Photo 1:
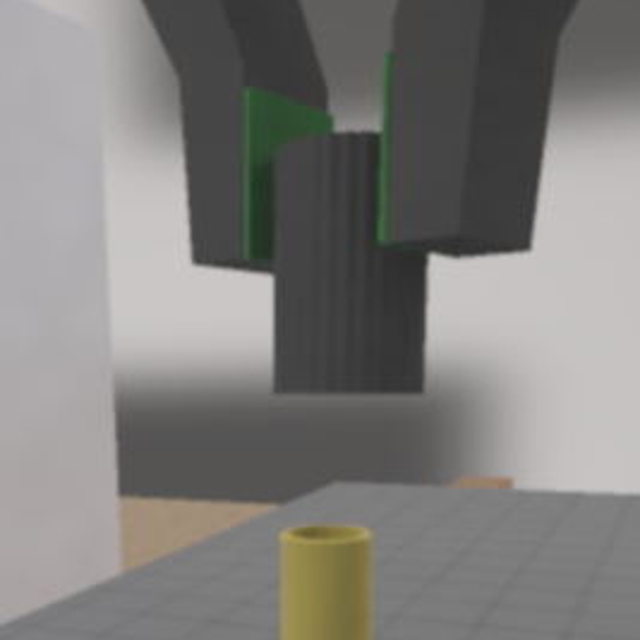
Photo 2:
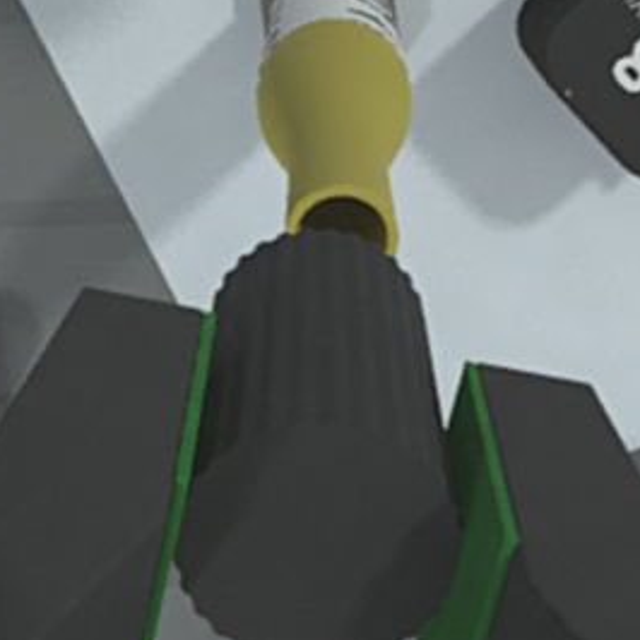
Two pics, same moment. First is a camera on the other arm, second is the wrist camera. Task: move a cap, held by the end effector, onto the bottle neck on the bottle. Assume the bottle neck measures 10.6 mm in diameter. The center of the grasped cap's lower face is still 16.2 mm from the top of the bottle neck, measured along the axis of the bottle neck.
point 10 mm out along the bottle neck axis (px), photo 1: [325, 448]
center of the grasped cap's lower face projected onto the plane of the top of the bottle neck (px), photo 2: [316, 249]

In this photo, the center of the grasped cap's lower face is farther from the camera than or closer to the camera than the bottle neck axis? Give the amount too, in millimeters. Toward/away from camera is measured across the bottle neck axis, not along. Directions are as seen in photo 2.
1 mm farther

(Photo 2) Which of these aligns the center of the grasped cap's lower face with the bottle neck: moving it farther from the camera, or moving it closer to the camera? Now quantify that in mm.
1 mm closer
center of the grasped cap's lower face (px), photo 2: [317, 326]

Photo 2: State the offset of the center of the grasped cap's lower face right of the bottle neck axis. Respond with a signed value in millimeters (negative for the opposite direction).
-2

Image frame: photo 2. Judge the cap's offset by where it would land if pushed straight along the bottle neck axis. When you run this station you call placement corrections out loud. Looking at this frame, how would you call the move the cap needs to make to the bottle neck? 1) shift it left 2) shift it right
2
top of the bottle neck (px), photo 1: [326, 532]
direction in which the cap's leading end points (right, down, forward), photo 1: [0.00, 0.99, 0.15]

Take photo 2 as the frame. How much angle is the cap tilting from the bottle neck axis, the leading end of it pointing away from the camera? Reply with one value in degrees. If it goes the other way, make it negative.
-3
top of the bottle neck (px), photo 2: [341, 239]
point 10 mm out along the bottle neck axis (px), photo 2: [344, 283]
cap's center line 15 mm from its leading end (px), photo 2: [317, 434]
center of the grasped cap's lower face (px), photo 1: [347, 393]
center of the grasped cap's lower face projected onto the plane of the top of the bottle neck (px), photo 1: [347, 532]
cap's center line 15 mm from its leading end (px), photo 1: [350, 259]
